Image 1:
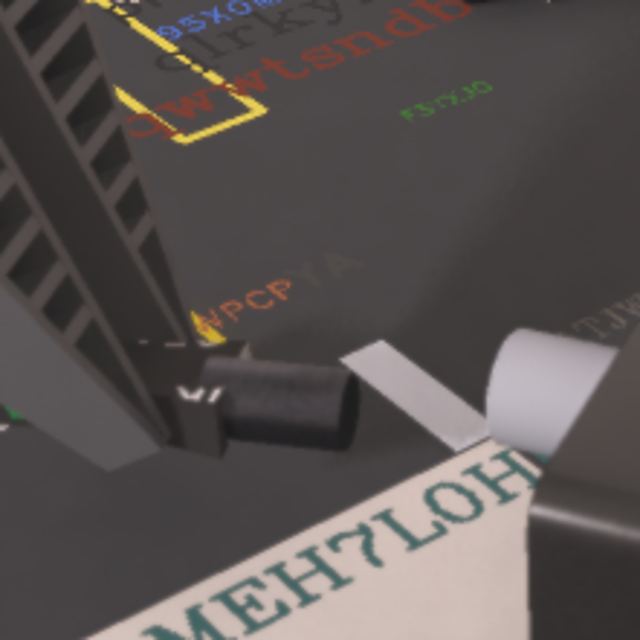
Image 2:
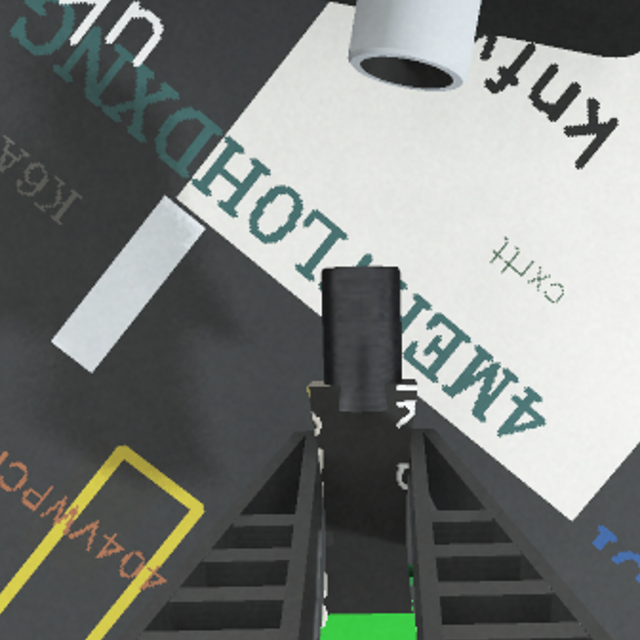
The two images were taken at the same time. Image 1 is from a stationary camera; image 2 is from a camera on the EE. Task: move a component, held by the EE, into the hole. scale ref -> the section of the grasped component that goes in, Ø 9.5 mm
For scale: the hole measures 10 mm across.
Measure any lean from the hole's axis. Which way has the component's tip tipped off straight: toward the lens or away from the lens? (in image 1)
Away from the lens, by 9°.
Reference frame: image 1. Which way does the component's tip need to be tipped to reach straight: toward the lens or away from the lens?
Toward the lens, by 9°.
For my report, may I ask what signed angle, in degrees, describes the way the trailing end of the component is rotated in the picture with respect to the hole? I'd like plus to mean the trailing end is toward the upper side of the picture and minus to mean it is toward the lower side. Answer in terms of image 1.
-7°
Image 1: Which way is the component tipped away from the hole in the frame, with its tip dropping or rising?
rising
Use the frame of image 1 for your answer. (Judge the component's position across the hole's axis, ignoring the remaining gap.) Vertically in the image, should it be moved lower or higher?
Higher
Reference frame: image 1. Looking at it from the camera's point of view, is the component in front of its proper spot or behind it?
behind
